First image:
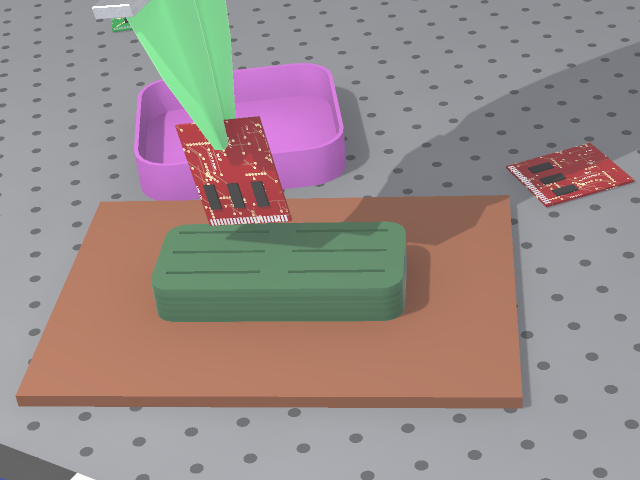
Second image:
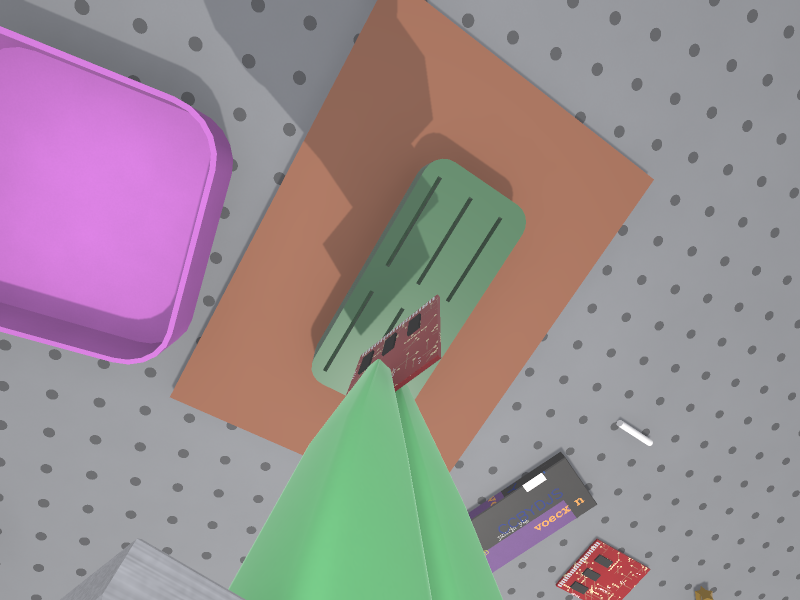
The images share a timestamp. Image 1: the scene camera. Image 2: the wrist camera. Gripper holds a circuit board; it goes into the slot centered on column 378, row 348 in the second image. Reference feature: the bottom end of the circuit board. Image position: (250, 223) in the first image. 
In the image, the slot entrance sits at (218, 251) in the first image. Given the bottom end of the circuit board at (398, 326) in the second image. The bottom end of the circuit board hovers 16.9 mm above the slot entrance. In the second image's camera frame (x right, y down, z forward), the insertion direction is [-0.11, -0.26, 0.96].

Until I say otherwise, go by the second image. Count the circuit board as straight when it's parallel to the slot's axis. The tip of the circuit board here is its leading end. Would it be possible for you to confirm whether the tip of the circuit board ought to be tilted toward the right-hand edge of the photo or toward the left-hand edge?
It ought to be tilted toward the left-hand edge.
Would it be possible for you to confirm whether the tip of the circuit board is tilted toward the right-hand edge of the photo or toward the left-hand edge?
It is tilted toward the right-hand edge.
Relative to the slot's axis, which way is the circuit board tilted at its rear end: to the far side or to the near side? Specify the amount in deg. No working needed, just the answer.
Far side, 3.4°
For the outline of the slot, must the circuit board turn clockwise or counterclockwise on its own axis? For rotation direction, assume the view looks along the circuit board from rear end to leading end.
Counterclockwise
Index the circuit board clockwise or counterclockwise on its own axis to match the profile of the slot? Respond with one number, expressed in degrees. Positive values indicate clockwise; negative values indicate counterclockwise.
-16.4
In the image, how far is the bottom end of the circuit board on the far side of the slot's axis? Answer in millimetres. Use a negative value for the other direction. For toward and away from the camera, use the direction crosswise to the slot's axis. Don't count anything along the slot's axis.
-14
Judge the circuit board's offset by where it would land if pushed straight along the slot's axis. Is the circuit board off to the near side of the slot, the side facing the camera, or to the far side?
near
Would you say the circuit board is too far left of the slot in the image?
No
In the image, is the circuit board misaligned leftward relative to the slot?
No
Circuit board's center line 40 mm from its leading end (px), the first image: (227, 153)
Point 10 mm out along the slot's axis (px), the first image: (216, 236)
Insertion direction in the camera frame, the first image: [0.08, 0.82, 0.57]
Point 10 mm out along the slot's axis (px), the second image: (379, 355)
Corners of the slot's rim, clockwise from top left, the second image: (401, 307), (404, 309), (356, 387), (353, 385)
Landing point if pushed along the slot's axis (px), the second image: (394, 316)
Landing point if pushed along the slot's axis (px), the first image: (254, 250)
